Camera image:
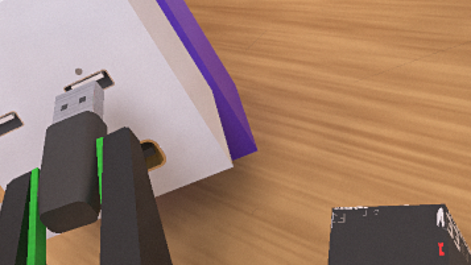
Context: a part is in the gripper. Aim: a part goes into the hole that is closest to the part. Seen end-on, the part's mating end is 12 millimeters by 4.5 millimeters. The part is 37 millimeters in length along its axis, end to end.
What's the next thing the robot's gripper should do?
Swing the part's tail end 2.6° right and 7.6° to the near side, pivoting on its tip. Turn it 2.4° clockwise, as seen from its tail end. Shift the part 2.3 mm right and 6.1 mm to the far side. Then push it straight in.
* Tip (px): (79, 93)
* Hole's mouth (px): (88, 86)
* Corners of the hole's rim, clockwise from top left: (63, 88), (104, 69), (114, 84), (73, 102)
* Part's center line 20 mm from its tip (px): (74, 154)
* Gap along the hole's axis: 12.2 mm
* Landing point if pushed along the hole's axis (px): (80, 66)
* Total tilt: 8.0°
